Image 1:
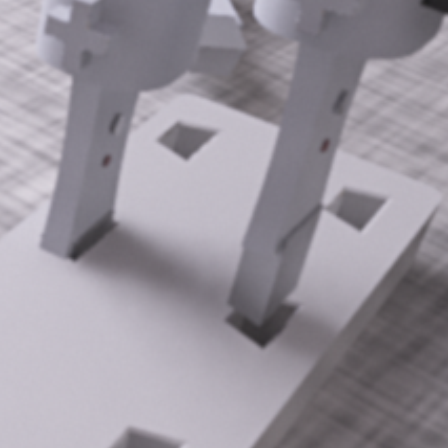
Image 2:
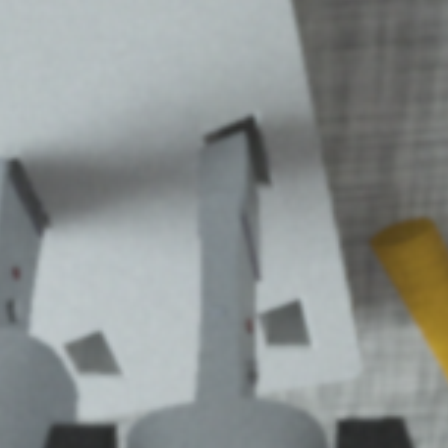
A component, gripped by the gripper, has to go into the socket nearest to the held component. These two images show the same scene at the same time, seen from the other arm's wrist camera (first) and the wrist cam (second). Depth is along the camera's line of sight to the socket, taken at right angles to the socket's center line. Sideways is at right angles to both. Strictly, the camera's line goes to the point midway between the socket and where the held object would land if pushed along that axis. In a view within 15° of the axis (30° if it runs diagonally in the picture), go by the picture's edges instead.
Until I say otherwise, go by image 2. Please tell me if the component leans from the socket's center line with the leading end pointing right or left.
right

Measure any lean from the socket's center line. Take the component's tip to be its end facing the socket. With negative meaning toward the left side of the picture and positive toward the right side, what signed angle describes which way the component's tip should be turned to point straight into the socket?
-2°

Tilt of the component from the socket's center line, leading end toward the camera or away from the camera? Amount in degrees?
0°

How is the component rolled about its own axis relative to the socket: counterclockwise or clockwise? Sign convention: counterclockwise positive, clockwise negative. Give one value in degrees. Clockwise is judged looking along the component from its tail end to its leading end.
-2
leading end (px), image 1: (258, 300)
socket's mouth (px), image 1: (261, 316)
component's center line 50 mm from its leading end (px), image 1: (337, 46)
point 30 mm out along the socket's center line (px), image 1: (312, 179)
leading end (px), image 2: (228, 166)
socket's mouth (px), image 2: (238, 157)
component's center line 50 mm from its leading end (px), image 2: (229, 424)
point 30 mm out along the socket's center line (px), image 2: (248, 294)
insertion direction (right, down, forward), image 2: [-0.03, -0.75, 0.66]
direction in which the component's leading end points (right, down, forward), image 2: [0.02, -0.76, 0.65]
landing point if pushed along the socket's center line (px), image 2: (228, 156)
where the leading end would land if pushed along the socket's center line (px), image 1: (254, 310)

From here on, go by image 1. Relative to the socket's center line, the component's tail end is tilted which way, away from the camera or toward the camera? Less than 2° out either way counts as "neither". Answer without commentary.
neither
